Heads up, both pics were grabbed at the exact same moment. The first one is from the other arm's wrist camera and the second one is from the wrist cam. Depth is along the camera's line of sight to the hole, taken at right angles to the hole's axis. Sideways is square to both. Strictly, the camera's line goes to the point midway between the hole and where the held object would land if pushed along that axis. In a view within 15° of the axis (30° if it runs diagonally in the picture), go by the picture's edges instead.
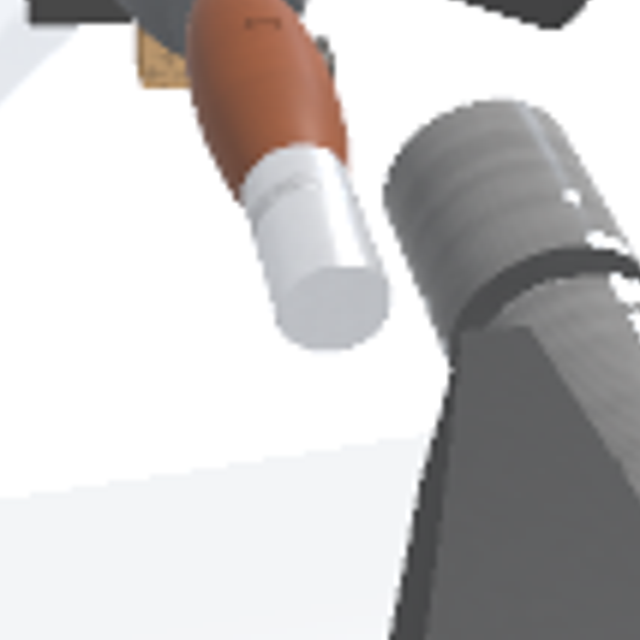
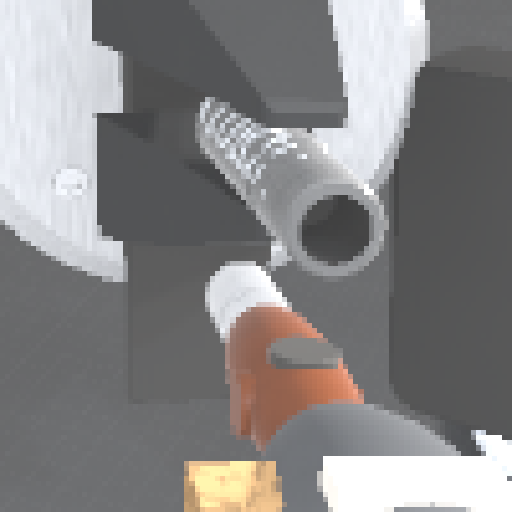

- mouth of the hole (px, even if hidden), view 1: (476, 176)
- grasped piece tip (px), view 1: (335, 309)
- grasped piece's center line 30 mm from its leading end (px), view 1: (243, 40)
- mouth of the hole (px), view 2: (336, 230)
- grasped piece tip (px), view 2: (240, 294)
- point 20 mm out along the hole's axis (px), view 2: (411, 317)
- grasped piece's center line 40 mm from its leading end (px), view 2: (349, 502)
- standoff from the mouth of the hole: 0 mm
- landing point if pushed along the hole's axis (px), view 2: (239, 292)
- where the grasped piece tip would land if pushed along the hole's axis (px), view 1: (337, 314)
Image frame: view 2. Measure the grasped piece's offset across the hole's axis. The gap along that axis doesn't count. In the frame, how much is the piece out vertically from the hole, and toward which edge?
7 mm, toward the bottom edge
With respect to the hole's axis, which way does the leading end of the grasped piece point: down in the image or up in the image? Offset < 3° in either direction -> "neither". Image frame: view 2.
neither
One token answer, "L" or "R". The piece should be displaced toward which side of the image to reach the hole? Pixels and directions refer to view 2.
R
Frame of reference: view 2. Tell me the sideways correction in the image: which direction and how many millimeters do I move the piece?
Right, 9 mm
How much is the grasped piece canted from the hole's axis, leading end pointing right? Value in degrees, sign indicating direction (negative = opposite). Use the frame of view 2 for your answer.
+4
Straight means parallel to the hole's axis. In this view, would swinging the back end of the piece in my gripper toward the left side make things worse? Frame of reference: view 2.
Yes
